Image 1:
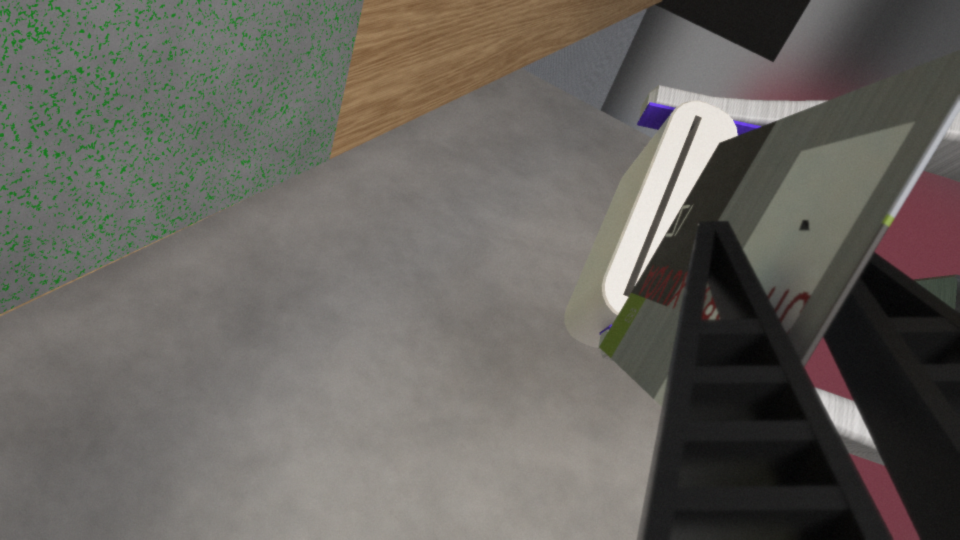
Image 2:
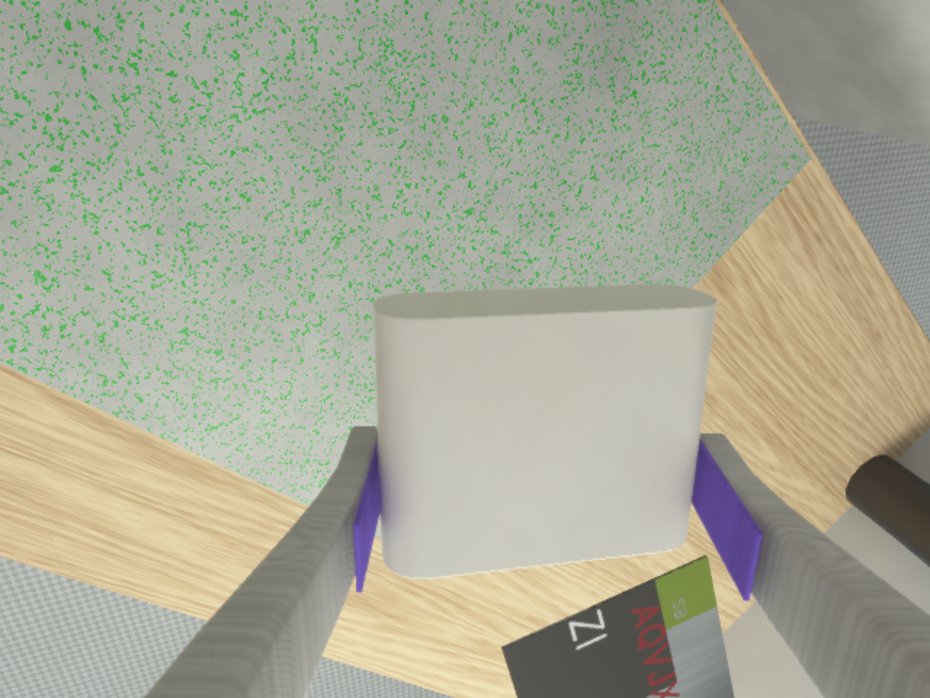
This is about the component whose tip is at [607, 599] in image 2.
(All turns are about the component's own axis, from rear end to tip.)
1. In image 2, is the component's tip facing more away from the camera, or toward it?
Toward
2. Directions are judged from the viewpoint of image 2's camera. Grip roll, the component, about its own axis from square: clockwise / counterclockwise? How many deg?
30 degrees counterclockwise
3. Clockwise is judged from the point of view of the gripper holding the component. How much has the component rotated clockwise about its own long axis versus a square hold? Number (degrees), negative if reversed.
30
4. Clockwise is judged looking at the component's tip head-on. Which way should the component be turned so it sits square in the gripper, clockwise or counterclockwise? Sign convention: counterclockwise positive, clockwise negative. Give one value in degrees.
-30
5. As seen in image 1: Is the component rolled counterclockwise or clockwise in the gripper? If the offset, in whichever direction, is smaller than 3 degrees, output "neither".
Clockwise
